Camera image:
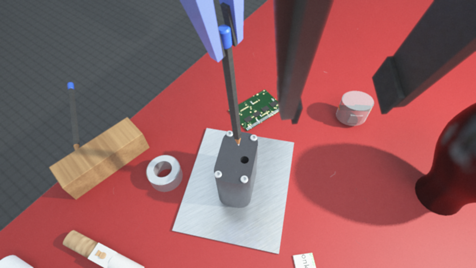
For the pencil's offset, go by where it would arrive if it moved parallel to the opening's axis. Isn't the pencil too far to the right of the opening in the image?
No

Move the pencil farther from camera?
No

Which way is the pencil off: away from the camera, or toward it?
away

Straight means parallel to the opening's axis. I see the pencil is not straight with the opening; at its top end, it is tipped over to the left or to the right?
It is tipped to the left.

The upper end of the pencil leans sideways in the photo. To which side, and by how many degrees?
Left, 2°
